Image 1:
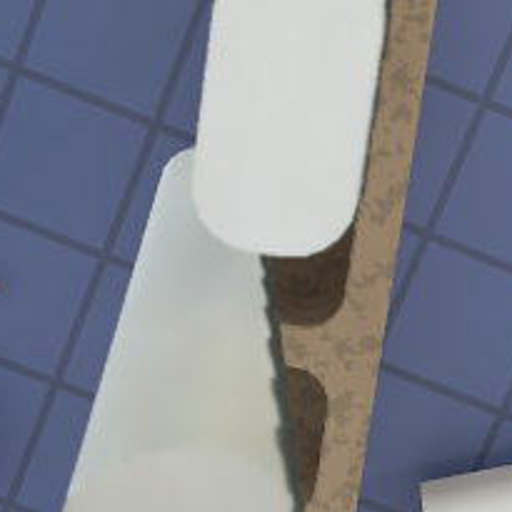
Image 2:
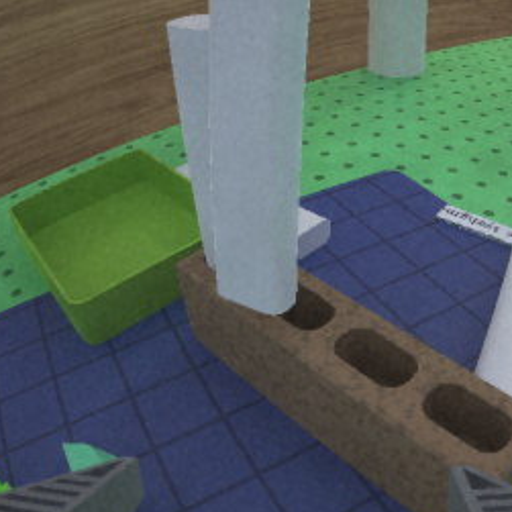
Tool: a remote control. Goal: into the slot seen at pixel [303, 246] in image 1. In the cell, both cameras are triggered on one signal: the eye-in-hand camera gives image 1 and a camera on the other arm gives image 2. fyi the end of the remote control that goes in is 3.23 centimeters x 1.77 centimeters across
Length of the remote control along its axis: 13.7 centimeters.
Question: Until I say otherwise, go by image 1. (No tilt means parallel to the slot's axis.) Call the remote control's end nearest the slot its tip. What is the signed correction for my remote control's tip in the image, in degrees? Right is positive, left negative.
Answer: 7°
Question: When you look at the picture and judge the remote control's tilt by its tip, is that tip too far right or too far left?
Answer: The tip is too far left.
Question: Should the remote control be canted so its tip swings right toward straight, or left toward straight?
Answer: Right
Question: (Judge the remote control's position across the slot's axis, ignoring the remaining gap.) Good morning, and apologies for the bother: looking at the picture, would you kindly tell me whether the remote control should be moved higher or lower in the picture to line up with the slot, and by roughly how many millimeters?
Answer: Lower, by 6.9 mm
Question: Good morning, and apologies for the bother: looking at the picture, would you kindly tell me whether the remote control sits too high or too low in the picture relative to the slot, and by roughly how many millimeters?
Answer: Too high, by 6.9 mm
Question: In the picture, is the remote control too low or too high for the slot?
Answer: It's too high in the picture.
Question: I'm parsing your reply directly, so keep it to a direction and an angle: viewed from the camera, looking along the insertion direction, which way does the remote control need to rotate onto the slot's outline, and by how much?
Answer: clockwise 17°
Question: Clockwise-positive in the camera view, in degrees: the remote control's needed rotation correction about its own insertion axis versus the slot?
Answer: 17°
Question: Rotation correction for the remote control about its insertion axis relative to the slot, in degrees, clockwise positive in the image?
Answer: +17
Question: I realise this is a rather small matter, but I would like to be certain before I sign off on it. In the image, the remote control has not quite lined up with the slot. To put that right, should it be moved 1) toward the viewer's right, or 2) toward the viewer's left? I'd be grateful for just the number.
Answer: 1
